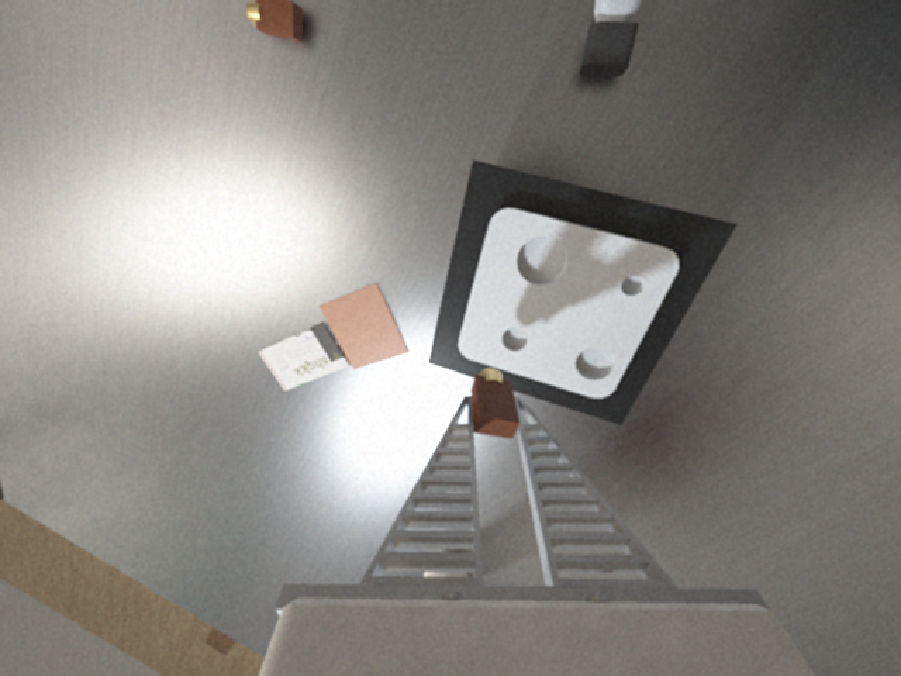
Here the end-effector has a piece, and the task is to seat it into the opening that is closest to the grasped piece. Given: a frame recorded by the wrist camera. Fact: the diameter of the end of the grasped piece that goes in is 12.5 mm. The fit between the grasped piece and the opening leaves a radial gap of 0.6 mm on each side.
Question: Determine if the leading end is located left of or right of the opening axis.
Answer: left

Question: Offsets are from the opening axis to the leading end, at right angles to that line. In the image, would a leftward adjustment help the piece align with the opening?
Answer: No

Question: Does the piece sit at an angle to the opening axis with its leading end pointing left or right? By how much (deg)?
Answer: left, 13°

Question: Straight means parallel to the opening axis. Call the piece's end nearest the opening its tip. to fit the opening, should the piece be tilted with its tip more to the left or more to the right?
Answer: right

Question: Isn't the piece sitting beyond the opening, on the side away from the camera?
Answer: Yes

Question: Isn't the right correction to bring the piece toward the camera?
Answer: Yes

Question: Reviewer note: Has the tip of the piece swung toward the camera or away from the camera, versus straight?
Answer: The tip has swung 8° toward the camera.

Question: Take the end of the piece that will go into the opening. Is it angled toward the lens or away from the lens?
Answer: Toward the lens

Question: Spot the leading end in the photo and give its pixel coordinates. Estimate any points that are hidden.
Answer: x=489, y=377

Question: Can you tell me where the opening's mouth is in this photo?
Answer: x=514, y=339

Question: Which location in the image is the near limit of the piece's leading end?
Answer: x=491, y=368

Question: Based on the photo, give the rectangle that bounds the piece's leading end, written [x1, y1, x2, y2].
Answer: [477, 368, 501, 387]

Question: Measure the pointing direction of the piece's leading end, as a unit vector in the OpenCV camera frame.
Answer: [0.01, -0.55, 0.84]

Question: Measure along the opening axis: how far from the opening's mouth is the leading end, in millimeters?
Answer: 25 mm

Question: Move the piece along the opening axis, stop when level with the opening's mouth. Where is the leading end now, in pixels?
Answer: x=495, y=354
